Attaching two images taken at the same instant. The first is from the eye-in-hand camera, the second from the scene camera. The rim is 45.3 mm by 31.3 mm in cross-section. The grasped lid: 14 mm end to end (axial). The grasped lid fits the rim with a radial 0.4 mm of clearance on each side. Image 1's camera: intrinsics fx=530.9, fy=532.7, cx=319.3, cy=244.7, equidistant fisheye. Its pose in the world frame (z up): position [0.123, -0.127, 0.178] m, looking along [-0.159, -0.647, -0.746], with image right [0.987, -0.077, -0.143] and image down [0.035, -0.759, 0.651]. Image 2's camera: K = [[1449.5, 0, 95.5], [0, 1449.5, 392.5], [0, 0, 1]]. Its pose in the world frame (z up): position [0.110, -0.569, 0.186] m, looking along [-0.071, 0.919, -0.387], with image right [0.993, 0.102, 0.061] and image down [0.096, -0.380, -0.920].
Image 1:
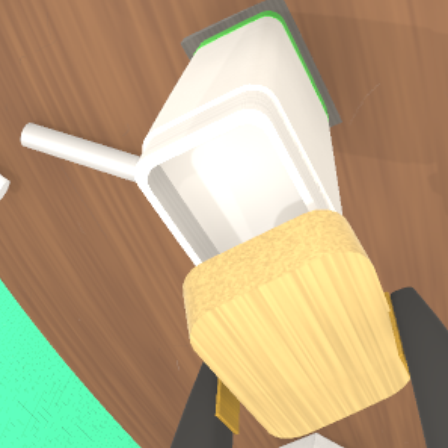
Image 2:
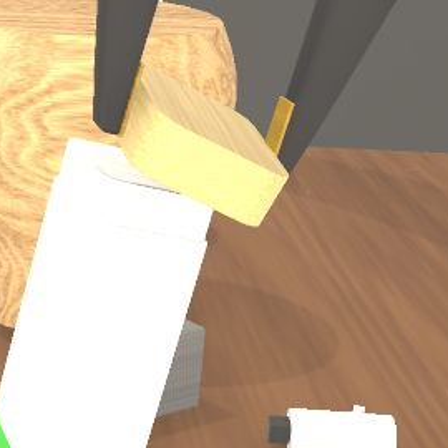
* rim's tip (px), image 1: (243, 222)
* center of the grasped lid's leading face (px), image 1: (297, 315)
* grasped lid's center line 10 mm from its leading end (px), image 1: (309, 348)
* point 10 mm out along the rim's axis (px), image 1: (239, 250)
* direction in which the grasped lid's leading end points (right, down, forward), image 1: [-0.28, -0.59, 0.75]
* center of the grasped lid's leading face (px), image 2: (178, 165)
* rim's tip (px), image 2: (140, 168)
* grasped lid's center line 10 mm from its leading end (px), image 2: (199, 130)
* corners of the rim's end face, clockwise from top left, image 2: (65, 135), (170, 159), (221, 203), (105, 178)
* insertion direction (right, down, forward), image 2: [-0.26, 0.91, 0.33]
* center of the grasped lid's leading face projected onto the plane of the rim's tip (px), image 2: (170, 193)
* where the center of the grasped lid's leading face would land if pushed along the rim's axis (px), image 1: (297, 294)
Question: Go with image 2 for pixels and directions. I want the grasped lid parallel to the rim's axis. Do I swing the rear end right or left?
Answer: left
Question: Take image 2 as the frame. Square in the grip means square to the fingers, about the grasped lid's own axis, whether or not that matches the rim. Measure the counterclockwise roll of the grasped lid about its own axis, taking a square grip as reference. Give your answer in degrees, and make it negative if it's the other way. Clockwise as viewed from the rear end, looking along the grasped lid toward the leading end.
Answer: -5
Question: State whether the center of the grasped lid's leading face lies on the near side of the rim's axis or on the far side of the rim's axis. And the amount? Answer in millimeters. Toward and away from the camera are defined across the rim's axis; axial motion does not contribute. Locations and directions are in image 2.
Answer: 22 mm to the near side
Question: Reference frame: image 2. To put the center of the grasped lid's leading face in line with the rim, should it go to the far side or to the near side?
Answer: far side
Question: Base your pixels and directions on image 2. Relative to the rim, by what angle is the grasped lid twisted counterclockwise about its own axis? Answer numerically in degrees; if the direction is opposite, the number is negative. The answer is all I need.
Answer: -4
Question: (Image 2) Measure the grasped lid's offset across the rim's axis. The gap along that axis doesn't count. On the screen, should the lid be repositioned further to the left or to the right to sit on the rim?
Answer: It should be repositioned further to the left.
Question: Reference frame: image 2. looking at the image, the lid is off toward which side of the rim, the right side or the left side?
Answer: the right side
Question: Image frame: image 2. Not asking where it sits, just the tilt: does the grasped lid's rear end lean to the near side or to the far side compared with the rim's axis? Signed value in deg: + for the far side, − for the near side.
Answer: -3
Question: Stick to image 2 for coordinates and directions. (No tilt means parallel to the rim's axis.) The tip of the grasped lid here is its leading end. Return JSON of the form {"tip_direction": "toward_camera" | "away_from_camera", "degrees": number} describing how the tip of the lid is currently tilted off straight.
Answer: {"tip_direction": "away_from_camera", "degrees": 3}
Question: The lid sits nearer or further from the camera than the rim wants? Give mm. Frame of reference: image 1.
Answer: Further, 20 mm.
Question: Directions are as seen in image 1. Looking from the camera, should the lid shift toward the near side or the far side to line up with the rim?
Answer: Near side
